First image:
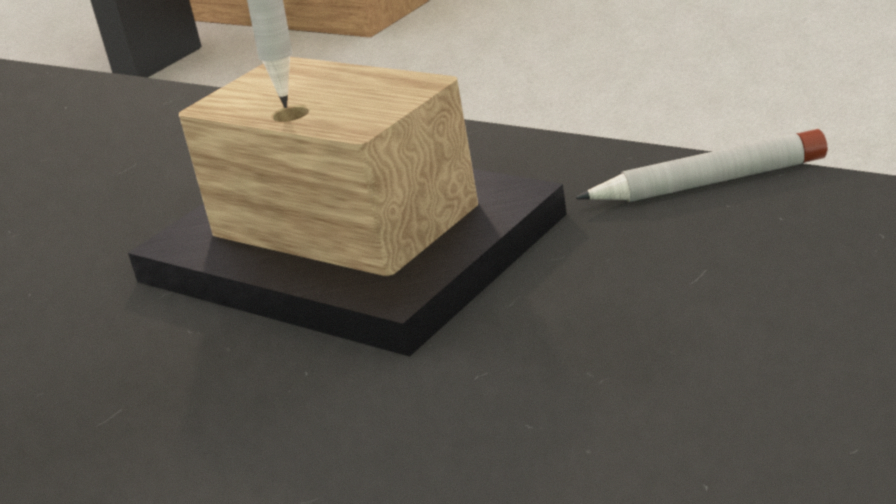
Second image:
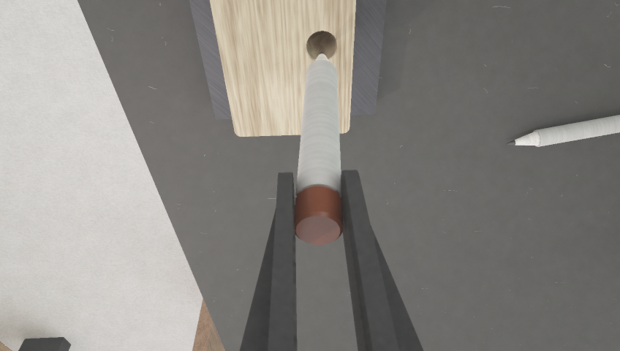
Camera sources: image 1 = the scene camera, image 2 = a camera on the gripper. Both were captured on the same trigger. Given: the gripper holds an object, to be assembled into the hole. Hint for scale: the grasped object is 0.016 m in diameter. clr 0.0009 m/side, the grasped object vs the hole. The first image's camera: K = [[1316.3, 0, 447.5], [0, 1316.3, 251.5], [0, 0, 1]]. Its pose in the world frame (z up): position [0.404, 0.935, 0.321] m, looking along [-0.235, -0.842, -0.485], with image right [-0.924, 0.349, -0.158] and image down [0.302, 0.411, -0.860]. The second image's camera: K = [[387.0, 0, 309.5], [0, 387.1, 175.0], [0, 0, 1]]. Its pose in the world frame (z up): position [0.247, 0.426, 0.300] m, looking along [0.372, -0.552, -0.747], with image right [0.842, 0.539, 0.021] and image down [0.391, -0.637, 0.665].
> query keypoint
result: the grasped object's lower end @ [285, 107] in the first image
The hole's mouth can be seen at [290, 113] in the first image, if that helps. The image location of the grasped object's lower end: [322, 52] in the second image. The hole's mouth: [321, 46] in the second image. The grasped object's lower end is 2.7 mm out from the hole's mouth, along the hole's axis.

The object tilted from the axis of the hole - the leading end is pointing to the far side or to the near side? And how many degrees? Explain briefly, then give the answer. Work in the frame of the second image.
Leading end at [322, 52]
50 mm back along its center line: [321, 97]
If it were straight, that would be at [326, 98]
The difference has a component of 0.9 px to the near side
At about 1.86 px/mm, that's 0.9 / 1.86 = 0.5 mm
Its back end leans asin(0.5 / 50) = 1° that way, so its leading end points to the far side
Answer: far side, 1°
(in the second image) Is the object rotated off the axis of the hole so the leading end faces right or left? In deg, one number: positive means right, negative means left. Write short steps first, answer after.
Leading end at [322, 52]
50 mm back along its center line: [321, 97]
If it were straight, that would be at [326, 98]
The difference has a component of 5.7 px left
At about 2.12 px/mm, that's 5.7 / 2.12 = 2.7 mm
Its back end leans asin(2.7 / 50) = 3° that way, so its leading end points right
Answer: 3
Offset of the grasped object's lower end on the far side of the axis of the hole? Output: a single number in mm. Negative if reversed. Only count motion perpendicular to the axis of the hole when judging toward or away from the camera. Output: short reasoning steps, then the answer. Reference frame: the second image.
The second image: leading end at [322, 52], hole at [321, 46]
The first image: leading end at [285, 107], hole at [290, 113]
Let g be the gap along the axis, d the offset away from the second image's camera, and s the offset to the right in the second image
s ≈ -0.2 mm
In the second image it looks 3.3 mm out along the axis: 0.4 g + 0.92 d = 3.3
In the first image it looks 3.2 mm out along the axis: 0.93 g + 0.24 d - 0.28 s = 3.2
Solving: g = 2.8 mm, d = 2.4 mm
Answer: 2.4
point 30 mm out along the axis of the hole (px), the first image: [276, 54]
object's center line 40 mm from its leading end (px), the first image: [270, 26]
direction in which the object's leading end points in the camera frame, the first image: [0.12, 0.88, 0.45]
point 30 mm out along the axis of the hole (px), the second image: [324, 71]
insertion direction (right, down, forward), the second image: [-0.02, -0.66, 0.75]
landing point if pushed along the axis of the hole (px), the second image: [321, 50]
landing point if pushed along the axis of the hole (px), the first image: [286, 112]
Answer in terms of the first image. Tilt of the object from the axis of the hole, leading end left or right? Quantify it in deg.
left, 2°
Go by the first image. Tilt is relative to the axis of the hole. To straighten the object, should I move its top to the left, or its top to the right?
Top to the left
